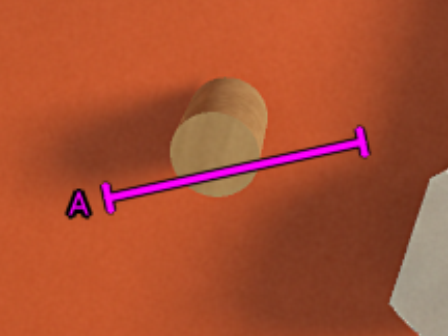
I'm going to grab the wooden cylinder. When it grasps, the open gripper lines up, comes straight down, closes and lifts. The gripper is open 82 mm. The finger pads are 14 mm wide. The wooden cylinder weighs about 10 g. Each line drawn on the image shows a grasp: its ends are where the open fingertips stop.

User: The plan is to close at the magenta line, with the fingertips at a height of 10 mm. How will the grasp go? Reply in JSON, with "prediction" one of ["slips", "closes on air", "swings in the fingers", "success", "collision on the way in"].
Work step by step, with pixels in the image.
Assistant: Open fingertips: [108, 198] and [362, 141]
Way in: clear.
The fingers overlap it by 26 mm from their tips.
Width at the pads: 20 mm
Once gripped, the pads press on it about 15° from head-on.
Weight: about 10 g
Center of mass: [222, 134], 10 mm horizontally from the middle of where it's gripped
The pads can hold that.
Answer: {"prediction": "success"}
